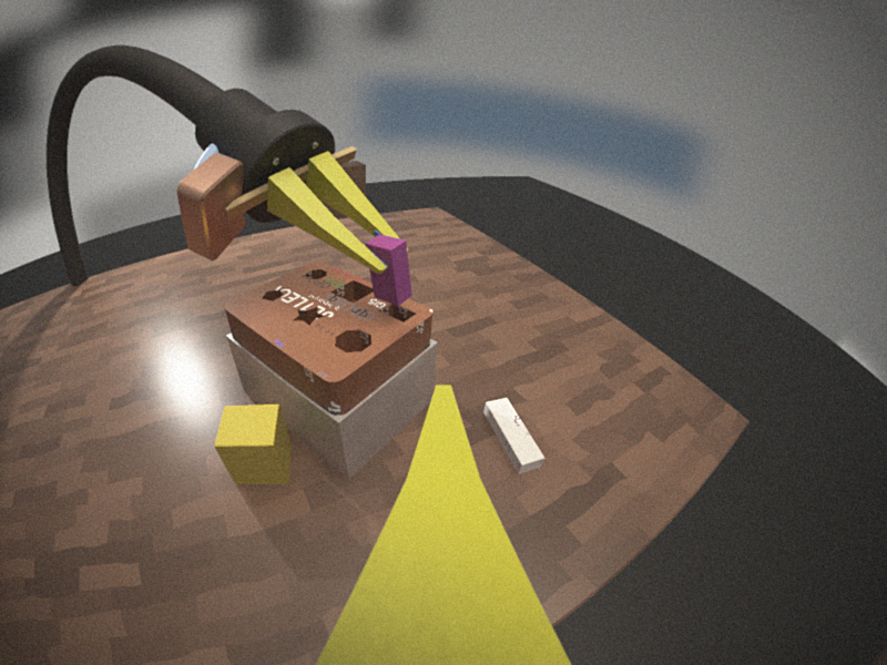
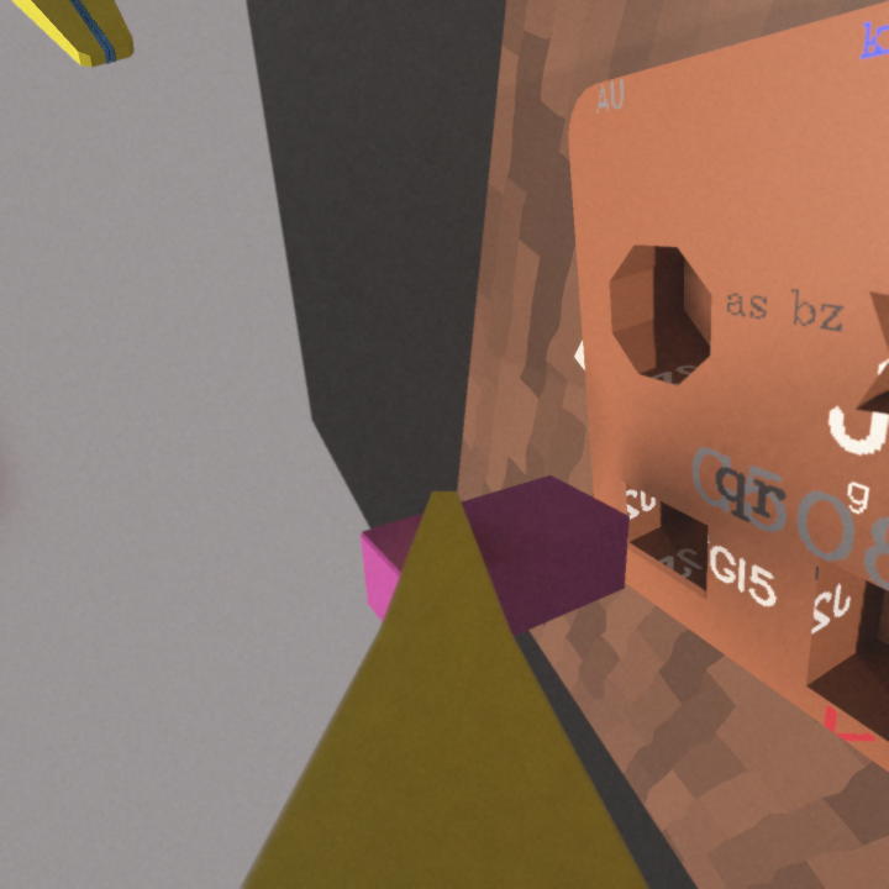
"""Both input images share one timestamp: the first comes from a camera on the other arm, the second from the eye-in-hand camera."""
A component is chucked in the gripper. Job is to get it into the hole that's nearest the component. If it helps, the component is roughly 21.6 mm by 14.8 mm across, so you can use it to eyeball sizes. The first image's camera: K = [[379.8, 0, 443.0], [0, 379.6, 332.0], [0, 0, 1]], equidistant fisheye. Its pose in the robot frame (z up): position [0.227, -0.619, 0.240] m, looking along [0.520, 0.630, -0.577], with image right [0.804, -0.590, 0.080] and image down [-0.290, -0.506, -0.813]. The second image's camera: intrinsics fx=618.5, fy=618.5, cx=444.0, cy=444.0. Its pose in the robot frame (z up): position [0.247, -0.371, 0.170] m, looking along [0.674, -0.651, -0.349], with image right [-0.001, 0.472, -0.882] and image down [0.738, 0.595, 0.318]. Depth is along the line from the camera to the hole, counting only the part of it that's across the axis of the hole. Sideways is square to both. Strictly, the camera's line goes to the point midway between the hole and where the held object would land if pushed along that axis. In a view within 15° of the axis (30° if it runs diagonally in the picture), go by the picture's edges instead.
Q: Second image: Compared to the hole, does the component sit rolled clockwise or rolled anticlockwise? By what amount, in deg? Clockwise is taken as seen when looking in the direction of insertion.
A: 0.1° clockwise
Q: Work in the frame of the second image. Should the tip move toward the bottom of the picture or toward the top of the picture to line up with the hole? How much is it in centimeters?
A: 0.7 cm down
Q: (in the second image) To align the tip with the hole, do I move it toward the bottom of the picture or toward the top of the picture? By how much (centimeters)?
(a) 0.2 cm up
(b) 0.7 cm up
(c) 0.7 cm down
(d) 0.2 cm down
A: c
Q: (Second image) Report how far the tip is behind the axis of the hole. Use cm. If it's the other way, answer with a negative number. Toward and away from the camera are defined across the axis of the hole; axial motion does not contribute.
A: -0.4
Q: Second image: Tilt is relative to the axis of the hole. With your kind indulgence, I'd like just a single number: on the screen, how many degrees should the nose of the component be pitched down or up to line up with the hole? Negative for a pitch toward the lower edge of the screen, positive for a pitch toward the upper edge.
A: +3.4°
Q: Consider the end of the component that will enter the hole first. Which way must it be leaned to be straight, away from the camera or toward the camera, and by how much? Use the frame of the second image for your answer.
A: Toward the camera, 7.6°
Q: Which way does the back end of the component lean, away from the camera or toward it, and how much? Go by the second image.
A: Toward the camera, 7.6 degrees.
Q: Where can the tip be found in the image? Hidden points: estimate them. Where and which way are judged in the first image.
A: (393, 296)
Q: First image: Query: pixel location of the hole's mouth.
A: (398, 311)
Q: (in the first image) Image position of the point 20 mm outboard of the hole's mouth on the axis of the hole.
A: (398, 287)
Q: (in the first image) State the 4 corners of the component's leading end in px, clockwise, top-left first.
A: (375, 297), (388, 288), (411, 296), (398, 306)
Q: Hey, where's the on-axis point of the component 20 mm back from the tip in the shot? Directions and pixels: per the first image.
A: (389, 271)
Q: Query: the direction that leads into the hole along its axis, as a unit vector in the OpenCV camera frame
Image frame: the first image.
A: [-0.08, 0.81, 0.58]
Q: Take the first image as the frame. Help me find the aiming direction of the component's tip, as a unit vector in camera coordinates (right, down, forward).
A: [0.04, 0.77, 0.64]
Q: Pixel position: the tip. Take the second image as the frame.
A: (587, 528)
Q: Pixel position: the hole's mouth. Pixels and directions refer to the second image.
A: (660, 536)
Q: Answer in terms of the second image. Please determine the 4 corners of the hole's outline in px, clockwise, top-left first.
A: (622, 484), (704, 527), (703, 593), (625, 543)
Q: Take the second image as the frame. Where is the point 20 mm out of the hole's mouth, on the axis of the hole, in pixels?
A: (582, 574)
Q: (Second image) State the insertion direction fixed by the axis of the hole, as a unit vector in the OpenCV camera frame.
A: [0.88, -0.32, 0.35]
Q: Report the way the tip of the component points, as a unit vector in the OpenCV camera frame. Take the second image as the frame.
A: [0.87, -0.21, 0.45]
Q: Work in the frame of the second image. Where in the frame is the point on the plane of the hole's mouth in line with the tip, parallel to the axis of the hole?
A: (652, 498)
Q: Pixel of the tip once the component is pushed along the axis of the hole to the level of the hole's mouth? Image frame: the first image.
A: (393, 317)
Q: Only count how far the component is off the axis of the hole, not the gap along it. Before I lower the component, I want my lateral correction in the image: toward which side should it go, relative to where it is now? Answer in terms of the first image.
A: The right.
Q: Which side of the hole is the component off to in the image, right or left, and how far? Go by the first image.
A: Left, 4 mm
